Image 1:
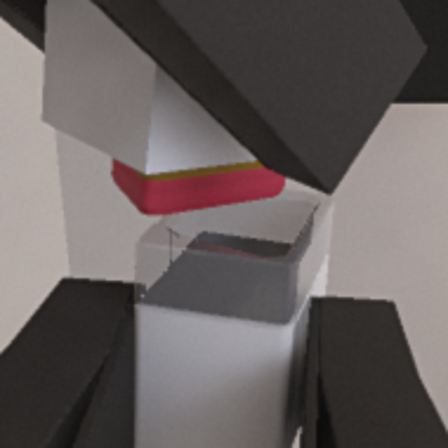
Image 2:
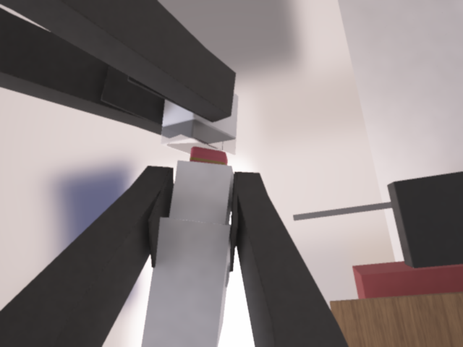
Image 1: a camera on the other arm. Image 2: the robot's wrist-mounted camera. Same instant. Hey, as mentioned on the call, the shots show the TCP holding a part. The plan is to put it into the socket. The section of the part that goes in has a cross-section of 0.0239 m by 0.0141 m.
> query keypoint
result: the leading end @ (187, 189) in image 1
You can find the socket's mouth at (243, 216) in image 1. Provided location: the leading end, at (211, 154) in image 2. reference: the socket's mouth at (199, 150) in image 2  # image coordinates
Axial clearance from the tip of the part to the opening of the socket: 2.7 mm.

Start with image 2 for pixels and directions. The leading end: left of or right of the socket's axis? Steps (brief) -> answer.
Leading end at (211, 154), socket at (199, 150)
Gap along the axis ≈ 2.7 mm
Pushed straight in, it lands at (211, 147)
Its miss has a component of 12.2 px right
Scale that way ≈ 2.25 px/mm
Offset = 12.2 / 2.25 = 5.4 mm
So: Right

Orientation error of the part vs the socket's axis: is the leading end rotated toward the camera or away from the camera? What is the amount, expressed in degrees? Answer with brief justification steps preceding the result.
If it were straight, the part would be seen about 75° from end-on
It's seen about 78° from end-on
Its rear end leans 78 - 75 = 3° away from the camera, so its leading end points toward the camera
So: Toward, 3°

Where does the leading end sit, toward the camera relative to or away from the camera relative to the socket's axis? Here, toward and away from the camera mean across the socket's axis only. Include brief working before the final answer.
Image 2: leading end at (211, 154), socket at (199, 150)
Image 1: leading end at (187, 189), socket at (243, 216)
Let g be the gap along the axis, d the offset away from image 2's camera, and s the offset to the right in image 2
s ≈ 5.4 mm
In image 2 it looks 1.2 mm out along the axis: 0.96 g + 0.27 d - 0.01 s = 1.2
In image 1 it looks -7.6 mm across the axis (right is positive): 0.82 d - 0.58 s = -7.6
Solving: g = 2.8 mm, d = -5.4 mm
So: Toward

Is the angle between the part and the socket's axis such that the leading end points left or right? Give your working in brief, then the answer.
Leading end at (211, 154)
50 mm back along its center line: (196, 272)
If it were straight, that would be at (203, 273)
The difference has a component of 7.0 px left
At about 2.47 px/mm, that's 7.0 / 2.47 = 2.8 mm
Its rear end leans asin(2.8 / 50) = 3° that way, so its leading end points right
So: Right

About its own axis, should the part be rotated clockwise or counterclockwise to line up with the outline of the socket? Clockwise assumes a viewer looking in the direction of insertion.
Counterclockwise

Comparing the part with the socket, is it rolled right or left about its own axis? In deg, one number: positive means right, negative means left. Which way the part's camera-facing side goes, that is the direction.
34
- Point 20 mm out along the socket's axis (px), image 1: (252, 61)
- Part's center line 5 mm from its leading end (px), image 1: (191, 152)
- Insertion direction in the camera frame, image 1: [-0.08, 0.90, 0.42]
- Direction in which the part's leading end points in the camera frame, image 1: [-0.16, 0.89, 0.43]
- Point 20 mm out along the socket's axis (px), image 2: (196, 193)
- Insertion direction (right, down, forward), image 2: [0.05, -0.98, 0.20]
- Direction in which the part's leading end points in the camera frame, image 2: [0.11, -0.98, 0.15]
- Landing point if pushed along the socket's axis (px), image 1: (186, 209)
